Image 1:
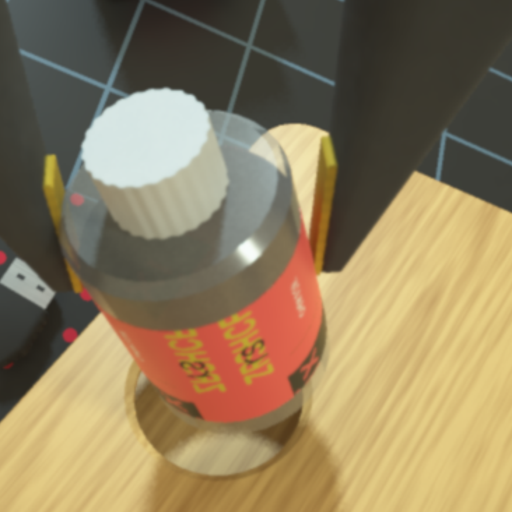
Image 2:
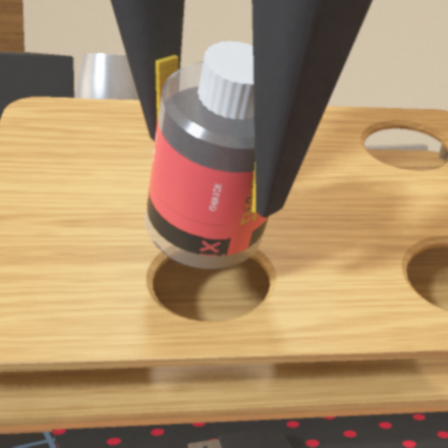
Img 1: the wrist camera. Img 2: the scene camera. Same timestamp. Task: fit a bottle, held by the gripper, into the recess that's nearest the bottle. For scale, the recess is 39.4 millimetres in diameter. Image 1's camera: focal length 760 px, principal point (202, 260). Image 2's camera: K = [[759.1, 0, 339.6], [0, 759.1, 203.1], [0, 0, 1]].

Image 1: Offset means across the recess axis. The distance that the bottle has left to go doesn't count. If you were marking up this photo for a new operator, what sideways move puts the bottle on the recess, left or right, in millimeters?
Left, 5.0 mm
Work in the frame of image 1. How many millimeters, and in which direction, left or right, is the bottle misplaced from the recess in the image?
5.0 mm, right
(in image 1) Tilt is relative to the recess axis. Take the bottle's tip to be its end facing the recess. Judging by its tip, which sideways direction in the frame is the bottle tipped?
Right
